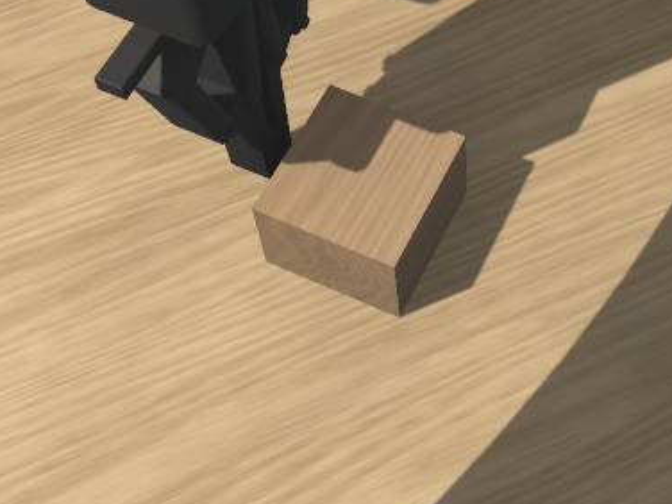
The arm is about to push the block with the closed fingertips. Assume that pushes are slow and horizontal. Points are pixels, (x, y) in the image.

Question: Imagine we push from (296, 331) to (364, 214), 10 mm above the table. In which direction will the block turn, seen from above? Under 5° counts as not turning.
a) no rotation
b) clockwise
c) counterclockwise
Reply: a
